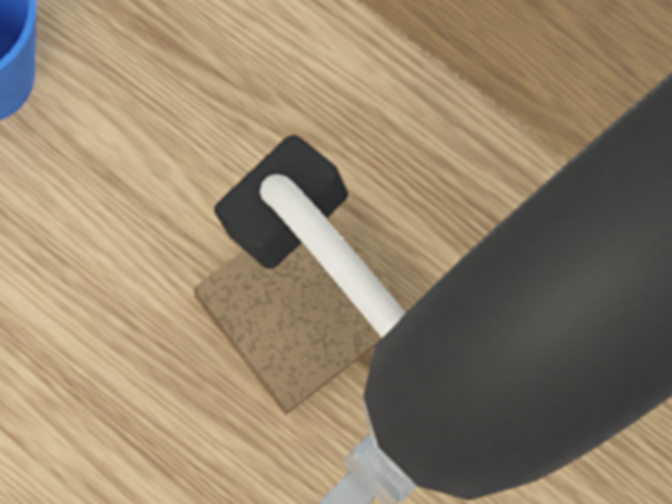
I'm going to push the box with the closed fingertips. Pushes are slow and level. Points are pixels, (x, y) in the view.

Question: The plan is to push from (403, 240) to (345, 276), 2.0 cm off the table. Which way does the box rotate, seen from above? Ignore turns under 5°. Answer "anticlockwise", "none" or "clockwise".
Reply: none
